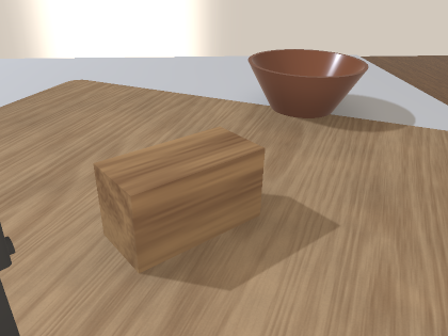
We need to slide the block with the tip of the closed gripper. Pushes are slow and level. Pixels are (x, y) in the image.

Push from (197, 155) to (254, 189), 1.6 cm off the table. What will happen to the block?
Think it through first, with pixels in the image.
In the image, it goes mostly right.
The center of mass is at (183, 191). Projected to the push's height, it's at (184, 200).
The push's line passes above the center of mass.
Pushing right, above the center of mass, turns it clockwise.
Answer: It slides, and turns clockwise by about 45° (seen from above).
